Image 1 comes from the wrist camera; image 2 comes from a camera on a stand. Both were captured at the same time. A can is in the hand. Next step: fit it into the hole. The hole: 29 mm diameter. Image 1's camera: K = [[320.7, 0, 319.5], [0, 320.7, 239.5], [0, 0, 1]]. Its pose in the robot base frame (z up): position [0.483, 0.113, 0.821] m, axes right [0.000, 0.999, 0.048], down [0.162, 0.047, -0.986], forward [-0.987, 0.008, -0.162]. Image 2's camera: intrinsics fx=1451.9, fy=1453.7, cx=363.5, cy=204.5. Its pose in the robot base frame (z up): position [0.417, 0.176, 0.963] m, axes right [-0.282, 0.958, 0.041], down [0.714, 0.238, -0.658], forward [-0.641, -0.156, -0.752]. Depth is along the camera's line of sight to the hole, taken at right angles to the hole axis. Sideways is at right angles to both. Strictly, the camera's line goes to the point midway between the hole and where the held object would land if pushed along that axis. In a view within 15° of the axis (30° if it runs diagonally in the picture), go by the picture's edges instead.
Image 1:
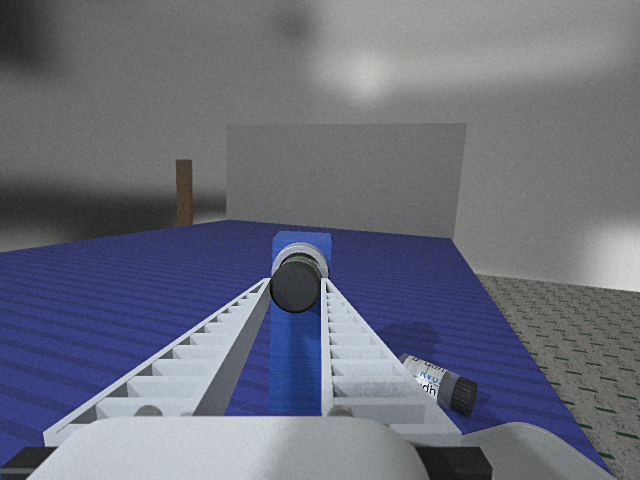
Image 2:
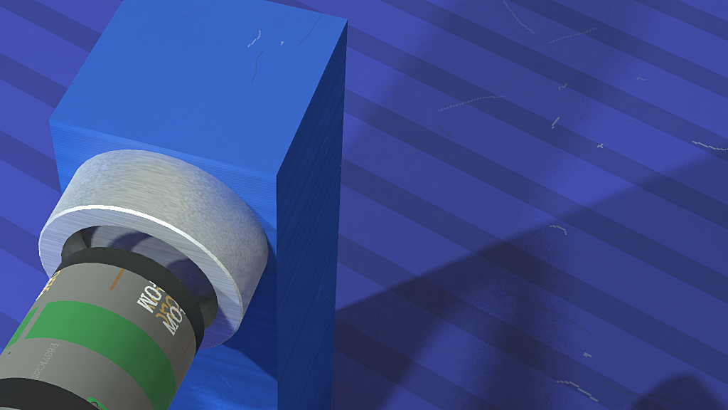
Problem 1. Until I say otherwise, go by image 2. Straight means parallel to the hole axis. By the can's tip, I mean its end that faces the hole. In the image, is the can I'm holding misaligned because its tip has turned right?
Yes
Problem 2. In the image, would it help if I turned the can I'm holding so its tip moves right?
No
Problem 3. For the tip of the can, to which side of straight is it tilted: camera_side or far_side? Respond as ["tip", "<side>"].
["tip", "far_side"]
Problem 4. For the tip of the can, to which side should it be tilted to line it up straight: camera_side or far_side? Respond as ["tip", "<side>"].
["tip", "camera_side"]
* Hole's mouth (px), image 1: [299, 273]
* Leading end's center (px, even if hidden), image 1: [299, 276]
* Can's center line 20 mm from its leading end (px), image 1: [297, 282]
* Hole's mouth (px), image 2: [139, 283]
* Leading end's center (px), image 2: [133, 300]
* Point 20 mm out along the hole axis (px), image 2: [92, 374]
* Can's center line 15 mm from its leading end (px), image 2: [97, 362]
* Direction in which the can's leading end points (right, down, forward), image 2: [0.28, -0.63, 0.72]
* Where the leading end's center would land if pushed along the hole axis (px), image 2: [139, 287]
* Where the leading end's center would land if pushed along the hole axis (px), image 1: [299, 275]
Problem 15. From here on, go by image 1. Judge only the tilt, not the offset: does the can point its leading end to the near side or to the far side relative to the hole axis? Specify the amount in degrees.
6.5° to the far side
